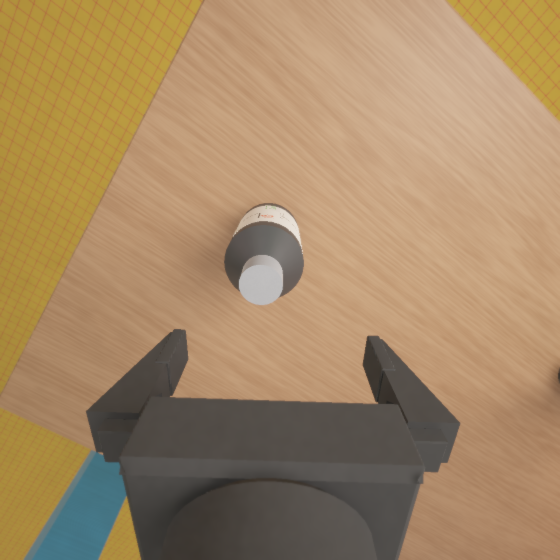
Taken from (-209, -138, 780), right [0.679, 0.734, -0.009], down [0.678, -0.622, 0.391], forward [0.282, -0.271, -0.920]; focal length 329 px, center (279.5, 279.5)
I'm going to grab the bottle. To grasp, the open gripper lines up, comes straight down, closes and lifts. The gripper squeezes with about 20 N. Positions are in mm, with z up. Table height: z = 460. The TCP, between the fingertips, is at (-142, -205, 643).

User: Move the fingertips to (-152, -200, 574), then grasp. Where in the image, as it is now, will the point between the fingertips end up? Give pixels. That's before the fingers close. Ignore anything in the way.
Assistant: (273, 274)

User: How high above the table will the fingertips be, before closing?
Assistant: 114 mm

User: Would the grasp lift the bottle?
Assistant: Yes.

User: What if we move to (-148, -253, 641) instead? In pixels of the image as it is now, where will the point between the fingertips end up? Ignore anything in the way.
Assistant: (201, 389)

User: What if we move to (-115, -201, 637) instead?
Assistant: (315, 368)

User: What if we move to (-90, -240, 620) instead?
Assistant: (292, 409)

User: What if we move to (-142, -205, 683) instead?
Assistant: (274, 409)

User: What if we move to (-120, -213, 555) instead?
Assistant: (290, 305)

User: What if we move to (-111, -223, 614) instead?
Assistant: (289, 368)

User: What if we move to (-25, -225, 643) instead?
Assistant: (382, 484)

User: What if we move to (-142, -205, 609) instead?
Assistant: (277, 314)
